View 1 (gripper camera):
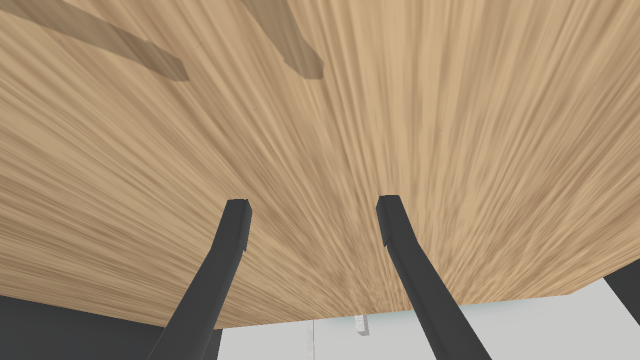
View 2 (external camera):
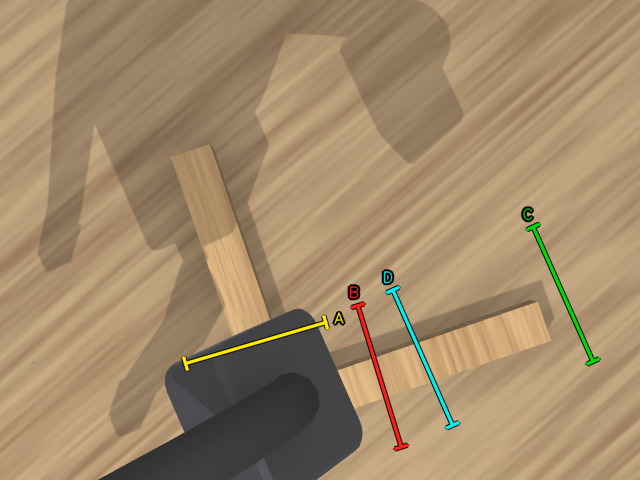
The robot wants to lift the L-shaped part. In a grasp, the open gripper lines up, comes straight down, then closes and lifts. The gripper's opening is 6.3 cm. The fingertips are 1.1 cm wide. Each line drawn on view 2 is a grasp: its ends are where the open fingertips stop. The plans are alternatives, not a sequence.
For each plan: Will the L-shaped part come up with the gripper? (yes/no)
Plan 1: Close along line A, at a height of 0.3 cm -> yes
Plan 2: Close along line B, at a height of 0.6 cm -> yes
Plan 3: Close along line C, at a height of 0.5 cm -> no
